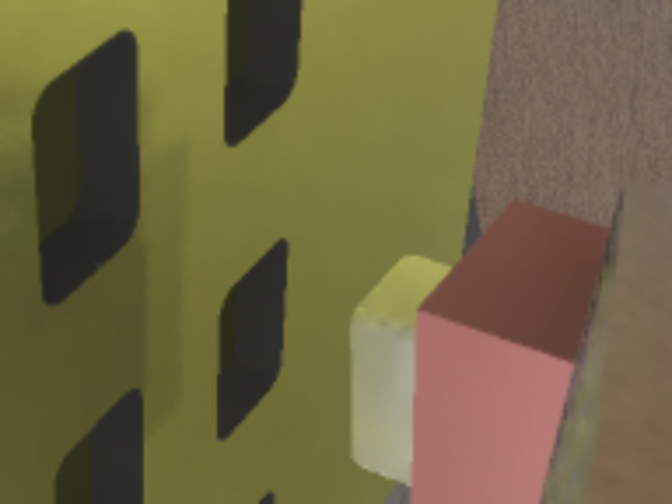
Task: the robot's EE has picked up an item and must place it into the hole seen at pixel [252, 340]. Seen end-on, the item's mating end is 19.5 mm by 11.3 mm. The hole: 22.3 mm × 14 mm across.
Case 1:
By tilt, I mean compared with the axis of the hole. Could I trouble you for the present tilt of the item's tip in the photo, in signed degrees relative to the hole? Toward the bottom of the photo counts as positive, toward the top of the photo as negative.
+2°
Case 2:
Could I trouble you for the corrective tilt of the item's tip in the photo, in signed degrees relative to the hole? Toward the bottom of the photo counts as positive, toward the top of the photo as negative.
-2°
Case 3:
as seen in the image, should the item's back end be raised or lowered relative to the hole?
it should be lowered.
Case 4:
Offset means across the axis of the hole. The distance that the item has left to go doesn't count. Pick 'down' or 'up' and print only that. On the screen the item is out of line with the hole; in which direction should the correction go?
down
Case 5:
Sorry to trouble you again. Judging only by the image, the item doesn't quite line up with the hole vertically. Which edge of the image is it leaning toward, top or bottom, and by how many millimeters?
Top, 3.2 mm
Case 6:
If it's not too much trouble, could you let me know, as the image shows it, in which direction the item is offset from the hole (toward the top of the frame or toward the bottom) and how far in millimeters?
Toward the top of the frame, 3.2 mm
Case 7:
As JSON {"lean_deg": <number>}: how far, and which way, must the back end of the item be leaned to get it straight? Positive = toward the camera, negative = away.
{"lean_deg": -4}
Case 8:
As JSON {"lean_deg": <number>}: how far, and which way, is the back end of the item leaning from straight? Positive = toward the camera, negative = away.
{"lean_deg": 4}
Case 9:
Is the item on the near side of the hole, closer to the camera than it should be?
Yes
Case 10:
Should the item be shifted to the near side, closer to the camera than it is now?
No
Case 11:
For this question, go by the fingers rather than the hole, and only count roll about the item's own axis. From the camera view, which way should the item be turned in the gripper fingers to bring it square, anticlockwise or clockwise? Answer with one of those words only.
clockwise
